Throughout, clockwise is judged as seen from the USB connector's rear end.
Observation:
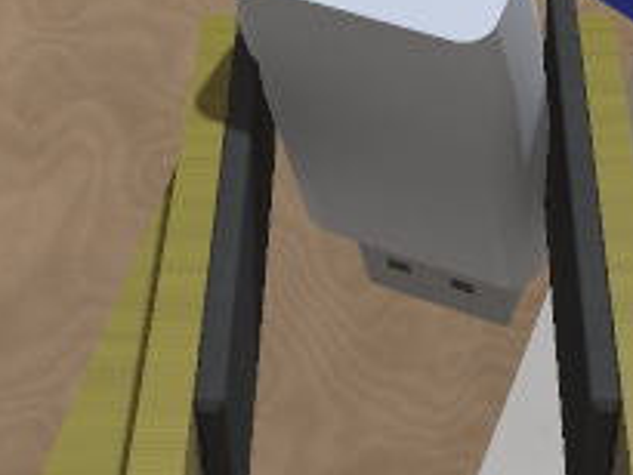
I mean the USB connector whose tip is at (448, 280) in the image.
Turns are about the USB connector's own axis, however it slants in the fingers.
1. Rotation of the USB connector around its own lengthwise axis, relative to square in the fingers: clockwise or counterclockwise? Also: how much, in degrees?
Clockwise, 22 degrees
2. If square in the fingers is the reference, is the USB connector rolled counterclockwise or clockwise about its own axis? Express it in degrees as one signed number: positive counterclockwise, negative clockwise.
-22
